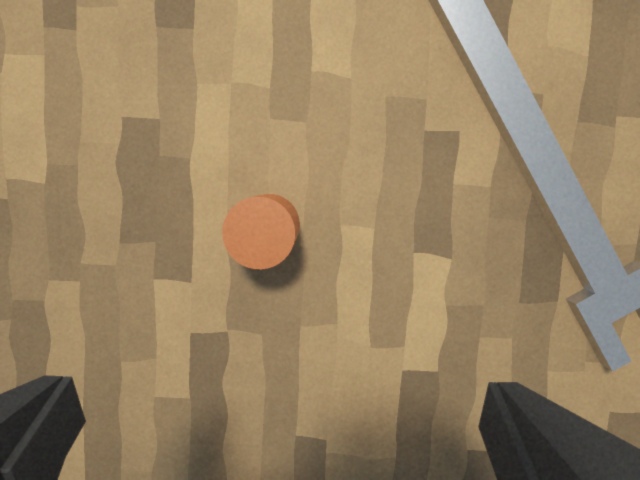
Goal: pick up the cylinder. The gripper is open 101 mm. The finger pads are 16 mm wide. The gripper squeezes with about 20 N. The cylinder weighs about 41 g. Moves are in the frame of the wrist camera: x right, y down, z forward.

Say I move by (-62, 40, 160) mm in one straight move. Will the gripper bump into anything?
No

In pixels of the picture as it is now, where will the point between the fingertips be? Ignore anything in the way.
(197, 376)

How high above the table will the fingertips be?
9 mm
